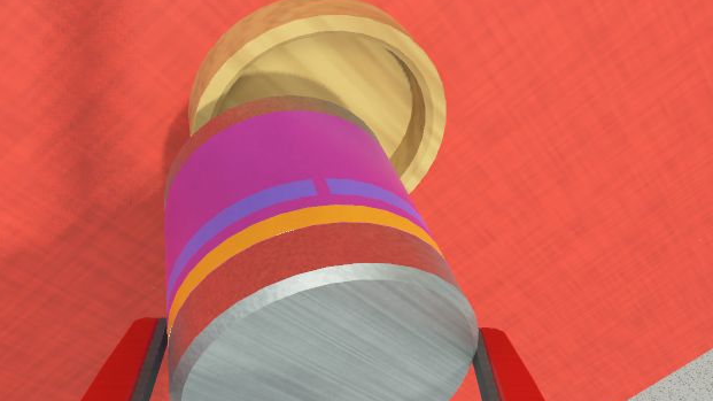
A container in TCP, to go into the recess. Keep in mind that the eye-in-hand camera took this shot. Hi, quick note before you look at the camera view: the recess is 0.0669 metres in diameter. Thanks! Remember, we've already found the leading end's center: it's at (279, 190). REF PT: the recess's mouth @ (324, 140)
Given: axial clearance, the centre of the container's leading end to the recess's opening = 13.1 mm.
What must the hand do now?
Move the container 17.6 mm to the right and 2.2 mm toward the viewer. Then slide it straight in.
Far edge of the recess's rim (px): (348, 217)
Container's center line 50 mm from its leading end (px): (316, 324)
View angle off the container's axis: 38.4 deg
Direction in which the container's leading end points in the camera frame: [-0.23, -0.57, 0.79]
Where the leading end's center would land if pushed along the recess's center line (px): (272, 165)
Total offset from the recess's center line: 17.7 mm
